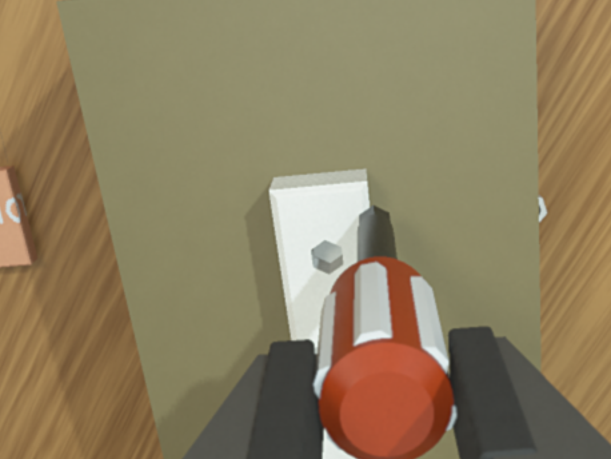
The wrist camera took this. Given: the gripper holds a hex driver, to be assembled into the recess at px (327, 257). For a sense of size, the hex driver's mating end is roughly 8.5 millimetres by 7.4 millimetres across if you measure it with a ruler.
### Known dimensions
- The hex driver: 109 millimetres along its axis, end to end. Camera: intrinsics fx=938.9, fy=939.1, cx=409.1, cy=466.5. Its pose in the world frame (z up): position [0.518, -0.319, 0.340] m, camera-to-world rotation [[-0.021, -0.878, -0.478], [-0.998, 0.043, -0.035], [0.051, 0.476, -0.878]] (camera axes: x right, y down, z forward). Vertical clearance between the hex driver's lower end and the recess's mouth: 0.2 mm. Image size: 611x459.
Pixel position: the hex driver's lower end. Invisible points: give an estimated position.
[374, 222]

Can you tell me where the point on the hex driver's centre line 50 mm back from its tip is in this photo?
[378, 285]

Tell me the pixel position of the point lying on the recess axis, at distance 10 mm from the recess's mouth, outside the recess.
[326, 269]

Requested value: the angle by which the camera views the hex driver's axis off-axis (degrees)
14°

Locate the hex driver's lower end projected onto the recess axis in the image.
[327, 257]

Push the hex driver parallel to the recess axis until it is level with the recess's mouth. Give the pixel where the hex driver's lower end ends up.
[374, 221]

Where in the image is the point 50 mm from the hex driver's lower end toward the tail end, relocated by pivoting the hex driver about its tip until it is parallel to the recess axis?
[379, 285]

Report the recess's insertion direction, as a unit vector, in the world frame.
[0.00, 0.00, -1.00]

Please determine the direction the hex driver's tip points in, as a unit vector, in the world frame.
[0.00, 0.00, -1.00]

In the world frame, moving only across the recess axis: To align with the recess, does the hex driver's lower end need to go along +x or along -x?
-x

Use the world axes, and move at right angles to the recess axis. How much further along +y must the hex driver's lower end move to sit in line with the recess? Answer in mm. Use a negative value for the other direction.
11.9

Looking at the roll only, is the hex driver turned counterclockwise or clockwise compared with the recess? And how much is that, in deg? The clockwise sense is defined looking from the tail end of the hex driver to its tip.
Clockwise, 1°

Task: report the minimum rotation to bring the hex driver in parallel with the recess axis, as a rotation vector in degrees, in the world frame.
[0, 0, 0]

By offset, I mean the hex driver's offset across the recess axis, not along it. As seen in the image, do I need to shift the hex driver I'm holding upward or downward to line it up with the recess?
downward

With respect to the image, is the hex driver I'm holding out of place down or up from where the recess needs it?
up
